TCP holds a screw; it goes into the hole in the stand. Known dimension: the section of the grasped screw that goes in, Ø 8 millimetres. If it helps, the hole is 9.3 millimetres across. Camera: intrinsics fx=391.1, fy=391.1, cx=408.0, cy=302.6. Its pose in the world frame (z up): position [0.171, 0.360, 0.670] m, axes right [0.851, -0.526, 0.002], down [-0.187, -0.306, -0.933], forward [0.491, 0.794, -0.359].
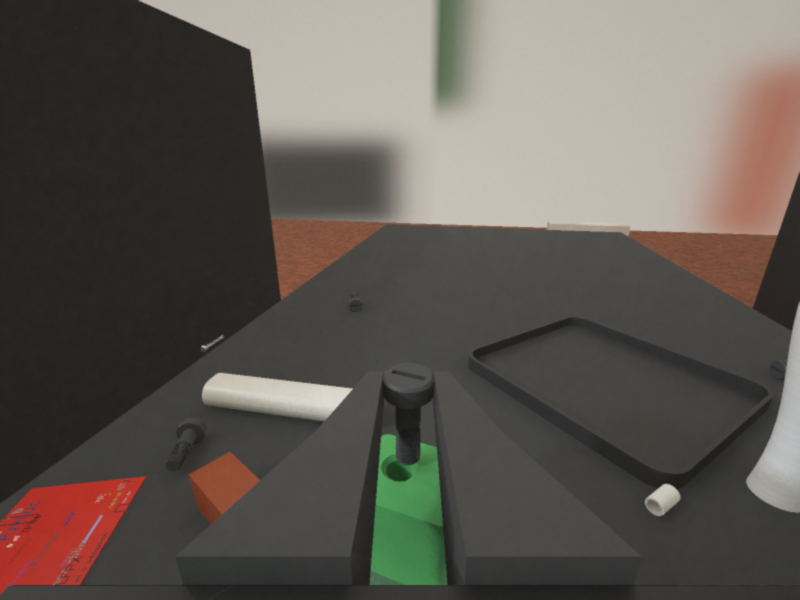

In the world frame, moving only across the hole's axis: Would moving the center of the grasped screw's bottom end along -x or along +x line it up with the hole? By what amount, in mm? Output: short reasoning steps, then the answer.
Move right ≈ -2.6 mm, along [0.86, -0.51, 0.00]
Move to the far side ≈ -0.9 mm, along [0.51, 0.86, 0.00]
x: -2.6 × 0.86 + -0.9 × 0.51 = -2.7 mm
Answer: 2.7 mm -x

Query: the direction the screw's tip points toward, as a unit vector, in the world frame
[0.02, 0.03, -1.00]

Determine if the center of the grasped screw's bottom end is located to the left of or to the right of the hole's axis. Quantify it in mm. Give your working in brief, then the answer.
Tip at (408, 456), hole at (400, 466)
Gap along the axis ≈ 3.3 mm
Pushed straight in, it lands at (407, 464)
Its miss has a component of 7.9 px right
Scale that way ≈ 3.08 px/mm
Offset = 7.9 / 3.08 = 2.6 mm
Answer: 2.6 mm right

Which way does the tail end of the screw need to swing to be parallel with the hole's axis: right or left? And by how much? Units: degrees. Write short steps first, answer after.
Tip at (408, 456)
30 mm back along its center line: (408, 378)
If it were straight, that would be at (408, 376)
The difference has a component of 0.3 px right
At about 3.4 px/mm, that's 0.3 / 3.4 = 0.1 mm
Its tail end leans asin(0.1 / 30) = 0° that way
Answer: 0°

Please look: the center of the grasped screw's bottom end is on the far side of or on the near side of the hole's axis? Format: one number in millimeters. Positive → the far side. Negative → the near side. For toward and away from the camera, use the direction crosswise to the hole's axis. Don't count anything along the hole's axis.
0.9

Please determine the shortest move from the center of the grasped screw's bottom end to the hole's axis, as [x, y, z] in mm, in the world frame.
[-2.7, 0.6, 0.0]
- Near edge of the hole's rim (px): (399, 478)
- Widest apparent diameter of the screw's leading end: 24 px
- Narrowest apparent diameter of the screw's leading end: 18 px
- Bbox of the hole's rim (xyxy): [385, 456, 414, 478]
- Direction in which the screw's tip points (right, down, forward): [-0.01, 0.92, 0.39]
